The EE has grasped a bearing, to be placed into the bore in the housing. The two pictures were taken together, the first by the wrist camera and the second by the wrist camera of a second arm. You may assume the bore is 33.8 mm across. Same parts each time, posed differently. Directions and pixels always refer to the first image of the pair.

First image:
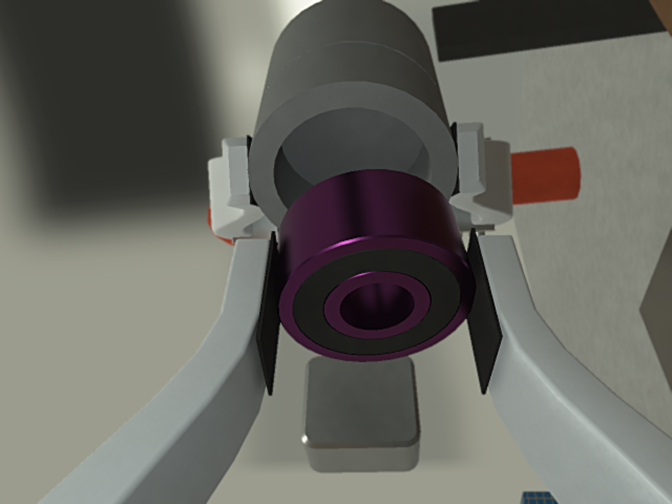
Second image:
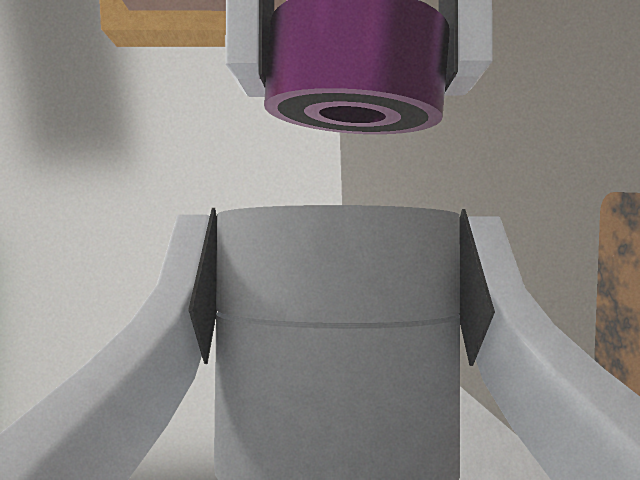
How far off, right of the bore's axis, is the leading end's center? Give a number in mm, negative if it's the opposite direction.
+2.7

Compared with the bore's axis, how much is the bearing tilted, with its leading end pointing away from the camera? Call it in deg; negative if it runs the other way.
-2

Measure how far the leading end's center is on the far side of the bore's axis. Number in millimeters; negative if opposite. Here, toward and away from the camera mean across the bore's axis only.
+0.2

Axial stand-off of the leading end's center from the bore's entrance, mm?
19.3 mm

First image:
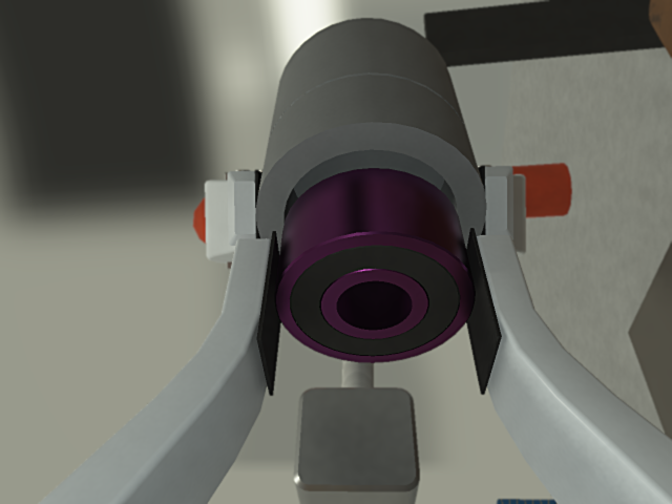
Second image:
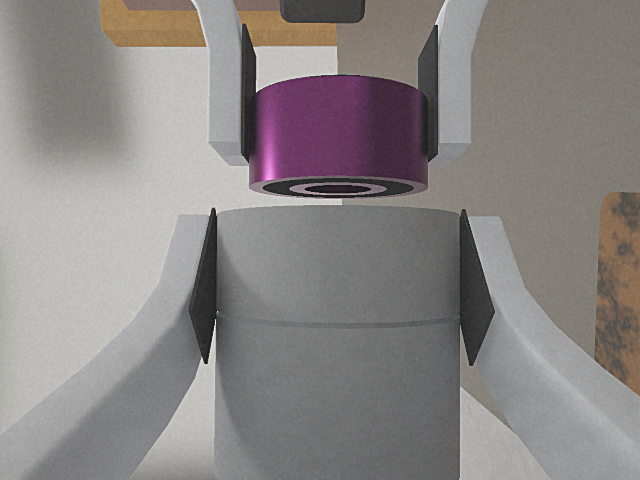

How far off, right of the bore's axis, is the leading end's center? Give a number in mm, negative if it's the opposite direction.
0.0

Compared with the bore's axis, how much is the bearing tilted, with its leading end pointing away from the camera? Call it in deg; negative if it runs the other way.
0

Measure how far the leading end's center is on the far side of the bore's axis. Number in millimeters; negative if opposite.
0.0

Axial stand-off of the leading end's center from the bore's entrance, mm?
5.2 mm
